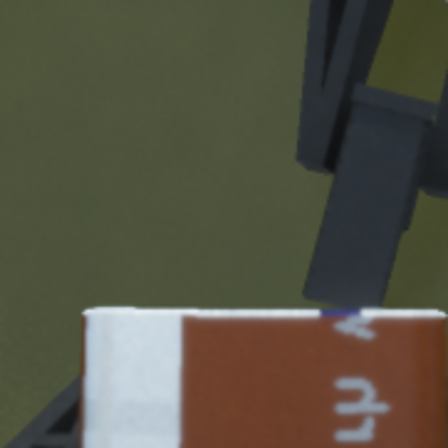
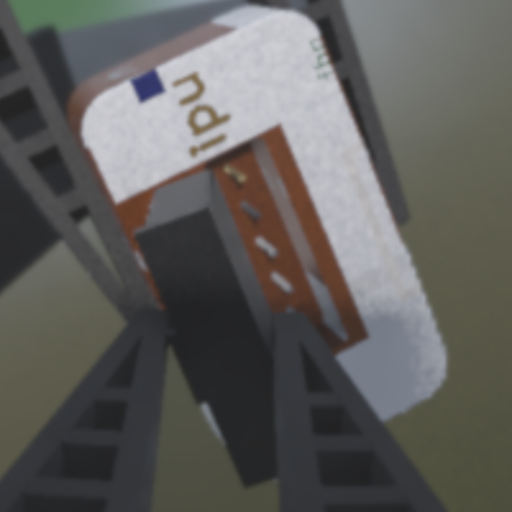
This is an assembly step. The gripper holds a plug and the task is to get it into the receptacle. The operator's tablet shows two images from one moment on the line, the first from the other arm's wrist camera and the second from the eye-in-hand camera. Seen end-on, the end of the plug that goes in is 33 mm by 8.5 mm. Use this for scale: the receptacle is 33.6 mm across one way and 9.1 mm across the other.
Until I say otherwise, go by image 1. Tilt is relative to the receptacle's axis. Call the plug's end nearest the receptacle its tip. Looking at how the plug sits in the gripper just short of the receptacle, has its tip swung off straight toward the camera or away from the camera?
Its tip has swung 4.1° away from the camera.
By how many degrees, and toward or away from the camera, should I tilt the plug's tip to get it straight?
4.1 degrees, toward the camera.
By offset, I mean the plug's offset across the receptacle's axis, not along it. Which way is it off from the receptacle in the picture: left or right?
Right
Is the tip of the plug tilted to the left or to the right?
The tip is tilted to the left.
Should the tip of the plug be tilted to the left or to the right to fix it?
The tip should be tilted to the right.
